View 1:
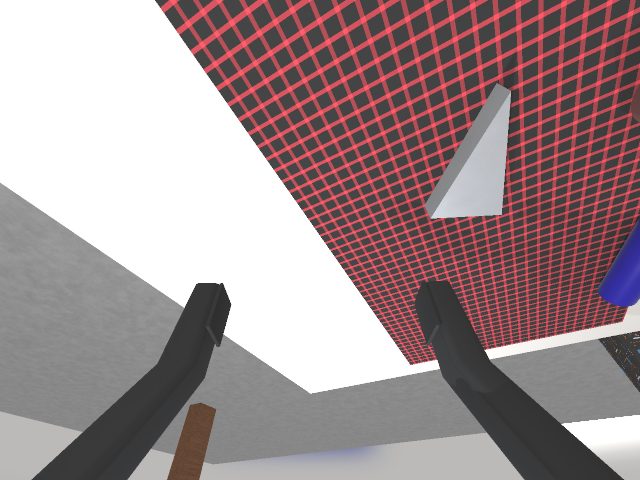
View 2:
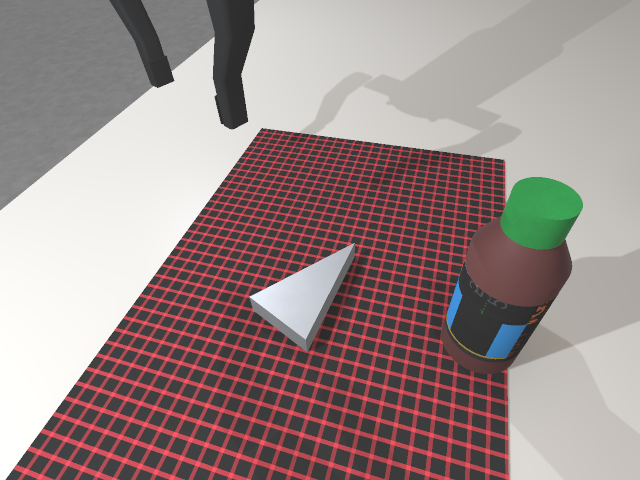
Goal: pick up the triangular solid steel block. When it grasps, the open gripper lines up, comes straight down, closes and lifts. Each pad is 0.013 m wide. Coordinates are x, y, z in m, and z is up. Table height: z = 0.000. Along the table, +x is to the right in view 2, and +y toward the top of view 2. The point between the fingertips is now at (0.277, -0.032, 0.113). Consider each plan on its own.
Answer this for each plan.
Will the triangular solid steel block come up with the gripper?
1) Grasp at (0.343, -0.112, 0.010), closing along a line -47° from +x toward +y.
Yes
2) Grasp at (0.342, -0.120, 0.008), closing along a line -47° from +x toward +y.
Yes
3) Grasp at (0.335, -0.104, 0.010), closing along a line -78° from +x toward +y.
No
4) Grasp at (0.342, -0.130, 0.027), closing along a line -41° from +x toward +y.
No
